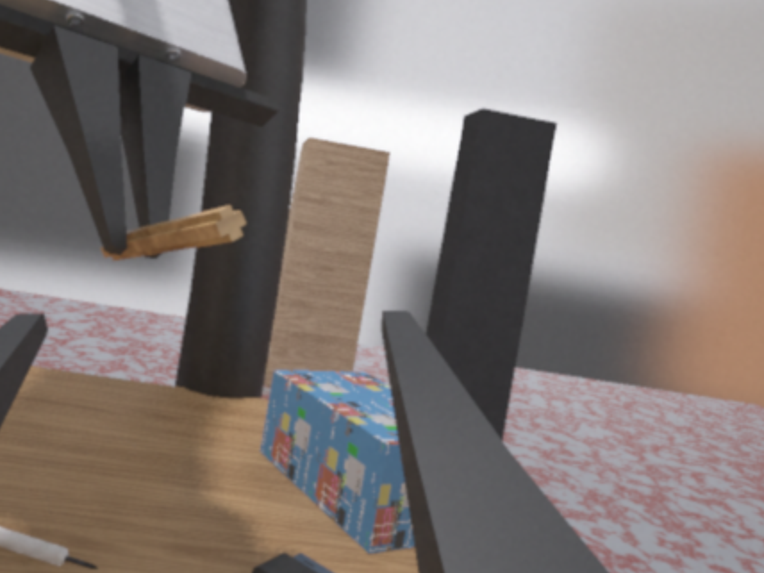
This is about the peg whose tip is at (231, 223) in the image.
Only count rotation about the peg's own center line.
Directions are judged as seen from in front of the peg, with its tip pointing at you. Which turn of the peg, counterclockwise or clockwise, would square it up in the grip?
Clockwise

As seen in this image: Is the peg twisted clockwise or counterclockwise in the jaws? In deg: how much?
Counterclockwise, 31 deg
